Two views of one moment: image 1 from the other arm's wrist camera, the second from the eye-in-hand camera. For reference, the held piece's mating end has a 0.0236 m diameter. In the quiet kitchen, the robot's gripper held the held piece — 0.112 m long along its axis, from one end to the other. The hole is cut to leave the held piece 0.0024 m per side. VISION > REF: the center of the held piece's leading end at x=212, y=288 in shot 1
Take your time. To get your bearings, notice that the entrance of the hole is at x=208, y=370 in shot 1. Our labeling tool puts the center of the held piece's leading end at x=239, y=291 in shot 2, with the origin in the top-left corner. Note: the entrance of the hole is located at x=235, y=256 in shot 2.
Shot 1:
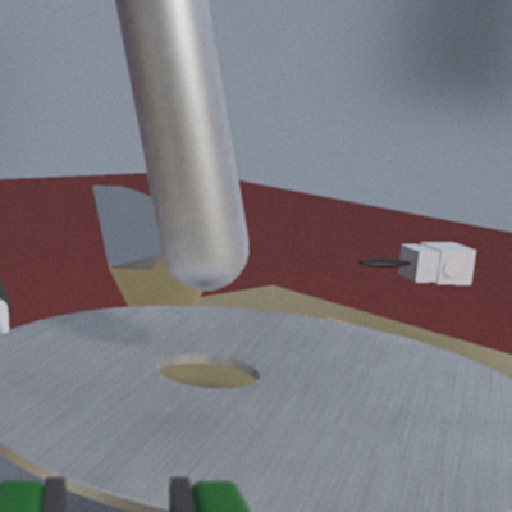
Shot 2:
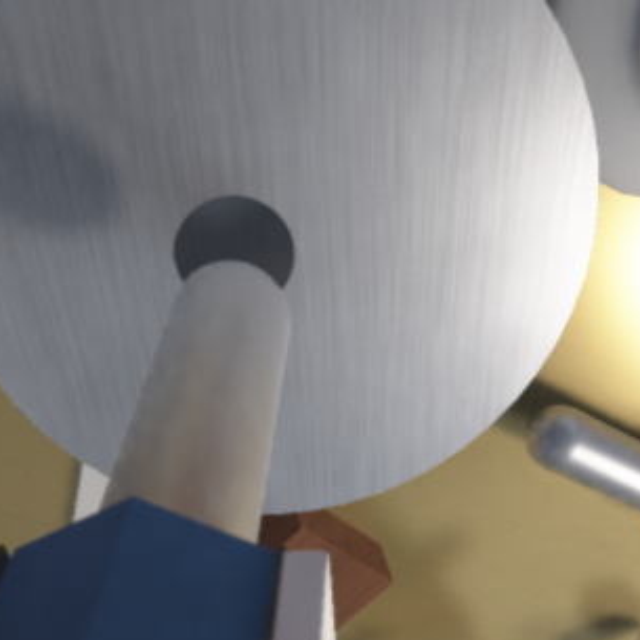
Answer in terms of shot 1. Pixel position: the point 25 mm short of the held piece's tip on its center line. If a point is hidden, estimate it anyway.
x=196, y=198

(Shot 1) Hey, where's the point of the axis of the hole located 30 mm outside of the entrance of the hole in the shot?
x=217, y=264

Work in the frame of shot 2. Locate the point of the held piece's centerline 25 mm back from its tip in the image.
x=222, y=358

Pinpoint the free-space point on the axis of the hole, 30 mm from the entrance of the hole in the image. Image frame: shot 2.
x=250, y=314

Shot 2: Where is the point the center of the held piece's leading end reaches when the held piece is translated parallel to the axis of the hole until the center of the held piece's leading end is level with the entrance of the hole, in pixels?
x=228, y=249

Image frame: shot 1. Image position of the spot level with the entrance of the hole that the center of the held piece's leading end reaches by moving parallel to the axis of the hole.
x=205, y=367

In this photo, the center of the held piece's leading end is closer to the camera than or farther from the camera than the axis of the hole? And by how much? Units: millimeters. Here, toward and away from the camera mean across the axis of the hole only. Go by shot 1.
2.1 mm farther

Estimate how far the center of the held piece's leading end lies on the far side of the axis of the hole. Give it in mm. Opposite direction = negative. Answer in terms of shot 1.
2.1

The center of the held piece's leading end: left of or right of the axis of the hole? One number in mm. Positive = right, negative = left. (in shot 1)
-0.8
